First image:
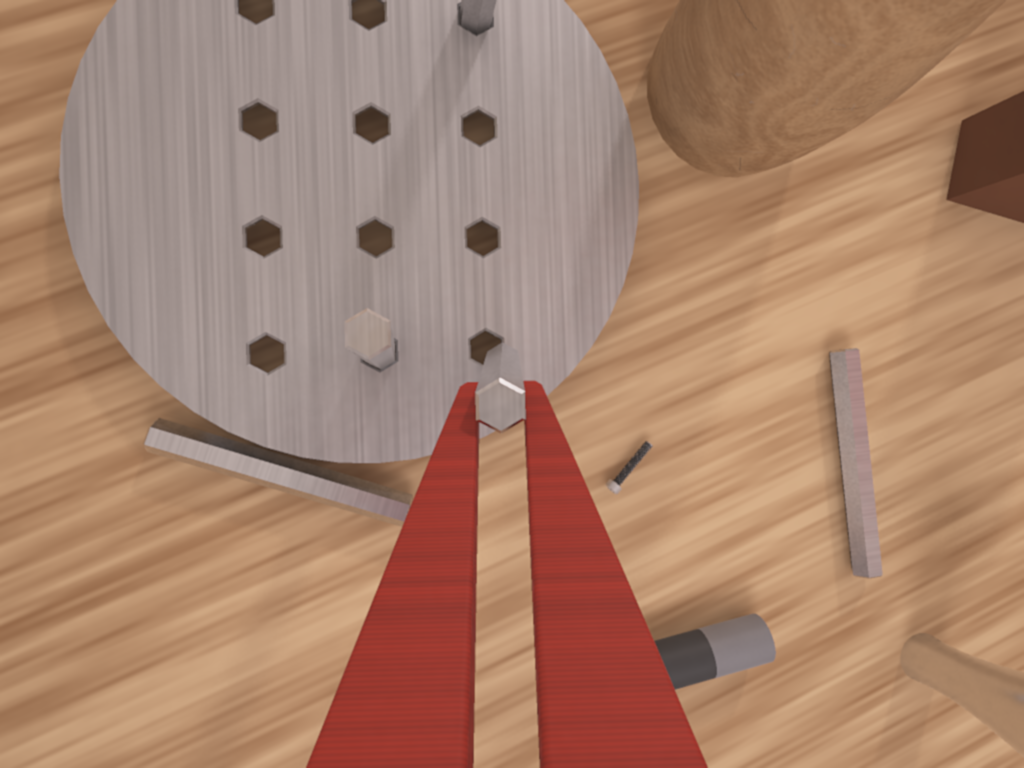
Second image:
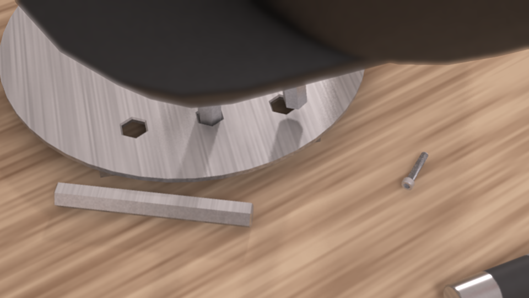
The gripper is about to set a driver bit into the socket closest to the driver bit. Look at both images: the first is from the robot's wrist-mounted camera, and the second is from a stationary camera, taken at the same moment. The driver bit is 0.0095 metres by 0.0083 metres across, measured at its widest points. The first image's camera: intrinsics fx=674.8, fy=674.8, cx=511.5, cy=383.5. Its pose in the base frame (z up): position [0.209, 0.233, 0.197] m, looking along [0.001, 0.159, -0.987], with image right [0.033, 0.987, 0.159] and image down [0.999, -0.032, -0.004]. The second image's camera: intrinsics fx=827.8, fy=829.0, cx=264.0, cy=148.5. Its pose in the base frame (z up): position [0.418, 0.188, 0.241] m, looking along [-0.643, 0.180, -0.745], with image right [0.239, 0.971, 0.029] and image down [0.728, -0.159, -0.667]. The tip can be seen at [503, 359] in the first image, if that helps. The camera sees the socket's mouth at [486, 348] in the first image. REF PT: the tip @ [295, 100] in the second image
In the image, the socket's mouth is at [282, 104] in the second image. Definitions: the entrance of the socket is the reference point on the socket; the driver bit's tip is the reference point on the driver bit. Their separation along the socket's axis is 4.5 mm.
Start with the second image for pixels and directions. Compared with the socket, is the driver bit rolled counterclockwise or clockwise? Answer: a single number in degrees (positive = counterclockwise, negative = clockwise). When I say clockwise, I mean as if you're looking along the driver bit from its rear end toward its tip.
0

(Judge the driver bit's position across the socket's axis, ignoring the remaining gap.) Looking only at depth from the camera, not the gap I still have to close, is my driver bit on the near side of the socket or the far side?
It's on the near side.

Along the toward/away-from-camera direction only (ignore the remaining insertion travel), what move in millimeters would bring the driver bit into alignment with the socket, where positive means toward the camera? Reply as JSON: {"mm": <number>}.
{"mm": -2.0}

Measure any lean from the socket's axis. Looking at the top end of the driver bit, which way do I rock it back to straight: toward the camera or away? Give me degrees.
Away from the camera, 11°

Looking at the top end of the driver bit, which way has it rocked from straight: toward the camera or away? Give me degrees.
Toward the camera, 11°
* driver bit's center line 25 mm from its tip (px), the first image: [502, 371]
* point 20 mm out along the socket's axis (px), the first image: [496, 344]
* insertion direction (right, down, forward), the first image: [-0.16, 0.00, 0.99]
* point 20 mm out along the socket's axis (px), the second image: [285, 66]
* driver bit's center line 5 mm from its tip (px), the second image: [294, 93]
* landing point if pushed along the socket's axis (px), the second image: [294, 108]
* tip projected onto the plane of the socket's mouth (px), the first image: [500, 360]

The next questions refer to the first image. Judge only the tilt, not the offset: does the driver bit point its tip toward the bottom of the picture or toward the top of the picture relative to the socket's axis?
up

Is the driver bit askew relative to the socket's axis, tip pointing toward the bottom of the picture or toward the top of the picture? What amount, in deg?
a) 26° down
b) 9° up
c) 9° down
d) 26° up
b
